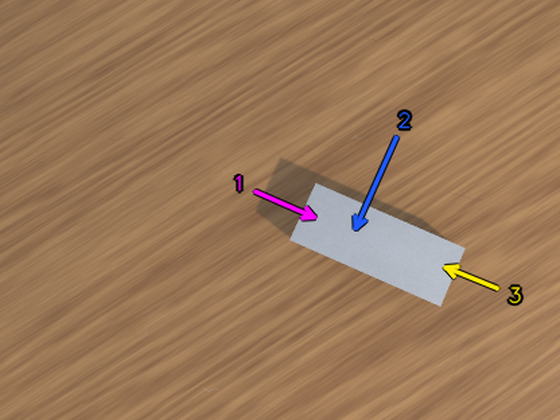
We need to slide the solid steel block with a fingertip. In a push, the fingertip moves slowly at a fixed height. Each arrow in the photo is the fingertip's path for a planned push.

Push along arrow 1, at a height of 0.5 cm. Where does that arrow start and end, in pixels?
From [255, 191] to [314, 217]

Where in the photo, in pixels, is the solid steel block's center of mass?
[378, 245]

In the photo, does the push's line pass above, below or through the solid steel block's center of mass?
Through it

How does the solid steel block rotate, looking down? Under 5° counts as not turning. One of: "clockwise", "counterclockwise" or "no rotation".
no rotation
